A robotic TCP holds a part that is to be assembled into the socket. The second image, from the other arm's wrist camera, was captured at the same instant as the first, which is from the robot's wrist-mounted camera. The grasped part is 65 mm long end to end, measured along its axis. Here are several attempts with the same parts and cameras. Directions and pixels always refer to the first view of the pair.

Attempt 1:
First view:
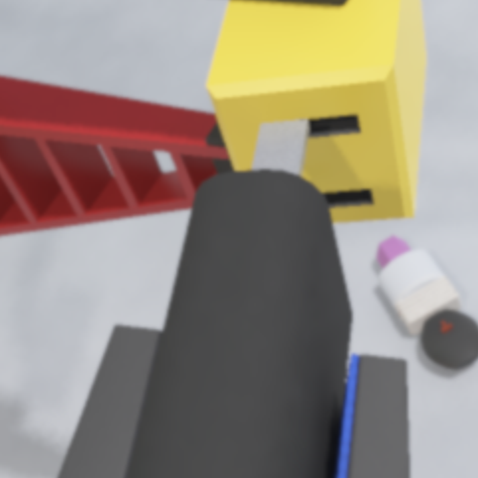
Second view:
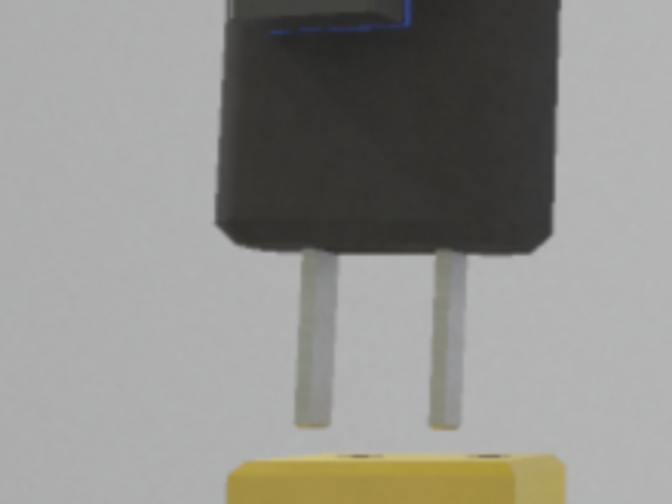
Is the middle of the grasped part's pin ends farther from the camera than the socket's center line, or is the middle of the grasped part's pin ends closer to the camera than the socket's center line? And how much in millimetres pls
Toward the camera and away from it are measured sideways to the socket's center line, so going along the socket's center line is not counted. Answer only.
closer, 1 mm
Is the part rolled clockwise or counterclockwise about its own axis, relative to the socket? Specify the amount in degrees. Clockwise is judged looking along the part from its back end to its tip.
clockwise, 1°
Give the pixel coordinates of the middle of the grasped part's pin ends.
(295, 162)
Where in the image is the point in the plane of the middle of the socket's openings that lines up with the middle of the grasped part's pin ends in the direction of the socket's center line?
(297, 149)

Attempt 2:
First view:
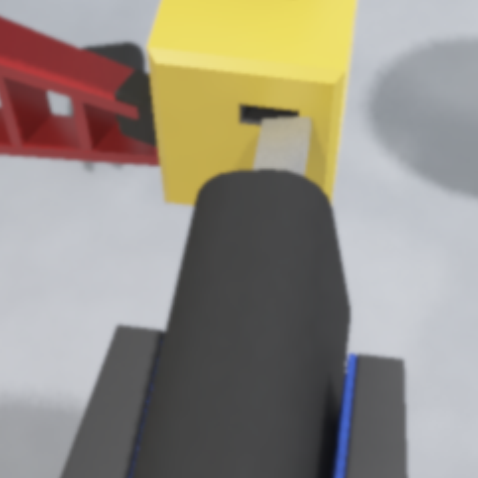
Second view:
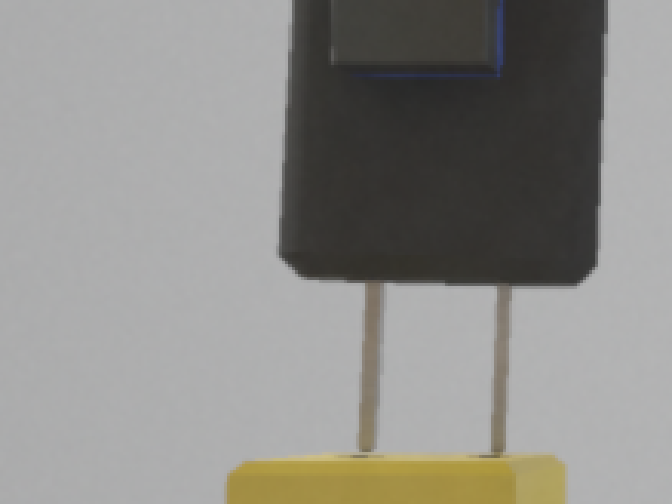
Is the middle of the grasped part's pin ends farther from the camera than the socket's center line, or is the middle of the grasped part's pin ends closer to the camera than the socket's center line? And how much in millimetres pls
closer, 1 mm
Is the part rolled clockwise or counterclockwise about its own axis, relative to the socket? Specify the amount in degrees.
counterclockwise, 12°
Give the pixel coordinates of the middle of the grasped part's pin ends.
(295, 159)
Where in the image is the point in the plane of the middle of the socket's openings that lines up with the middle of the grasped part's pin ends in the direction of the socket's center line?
(295, 157)
